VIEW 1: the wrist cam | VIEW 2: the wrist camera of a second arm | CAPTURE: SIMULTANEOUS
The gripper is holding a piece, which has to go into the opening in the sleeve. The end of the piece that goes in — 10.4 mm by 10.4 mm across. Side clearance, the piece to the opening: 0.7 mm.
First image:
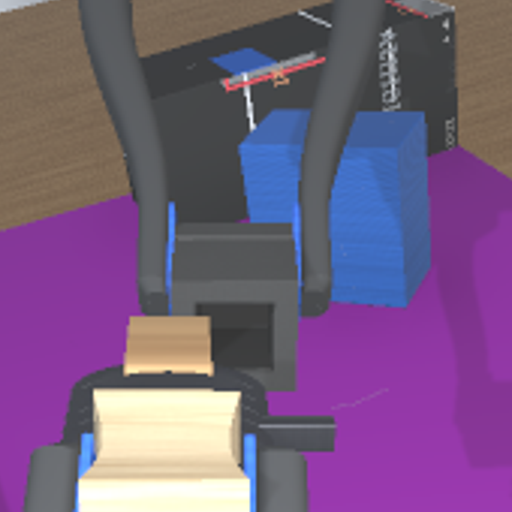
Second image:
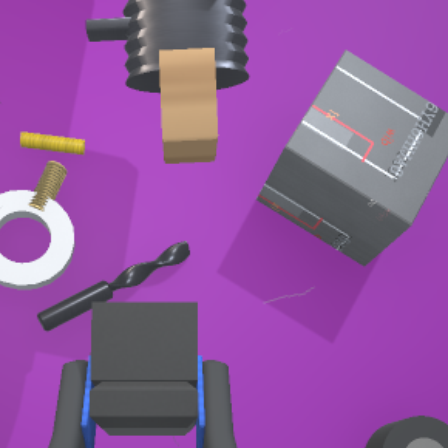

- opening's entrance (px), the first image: (235, 337)
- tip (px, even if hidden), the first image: (169, 351)
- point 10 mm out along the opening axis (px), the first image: (235, 369)
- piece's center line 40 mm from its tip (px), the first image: (166, 496)
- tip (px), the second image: (190, 152)
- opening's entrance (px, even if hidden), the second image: (146, 317)
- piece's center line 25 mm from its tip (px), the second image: (185, 26)
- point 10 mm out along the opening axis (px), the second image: (147, 271)
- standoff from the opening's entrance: 29 mm
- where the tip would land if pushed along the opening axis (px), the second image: (191, 295)
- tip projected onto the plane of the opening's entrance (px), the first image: (177, 258)
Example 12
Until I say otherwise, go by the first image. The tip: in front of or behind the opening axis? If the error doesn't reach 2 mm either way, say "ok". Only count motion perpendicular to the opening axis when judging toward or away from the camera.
in front
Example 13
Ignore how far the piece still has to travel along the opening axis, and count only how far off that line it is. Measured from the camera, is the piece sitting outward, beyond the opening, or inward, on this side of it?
Inward
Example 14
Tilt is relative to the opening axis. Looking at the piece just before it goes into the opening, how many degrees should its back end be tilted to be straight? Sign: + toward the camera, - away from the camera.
-8°
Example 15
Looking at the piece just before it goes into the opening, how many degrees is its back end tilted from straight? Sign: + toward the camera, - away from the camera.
+8°
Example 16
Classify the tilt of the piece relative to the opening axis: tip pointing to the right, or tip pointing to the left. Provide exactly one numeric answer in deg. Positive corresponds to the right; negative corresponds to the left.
-2
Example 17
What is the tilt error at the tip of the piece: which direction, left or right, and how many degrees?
Left, 2°
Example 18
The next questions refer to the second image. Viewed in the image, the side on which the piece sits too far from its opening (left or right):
Right
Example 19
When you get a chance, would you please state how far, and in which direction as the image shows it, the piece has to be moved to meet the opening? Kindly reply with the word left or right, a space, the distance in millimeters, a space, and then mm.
left 9 mm
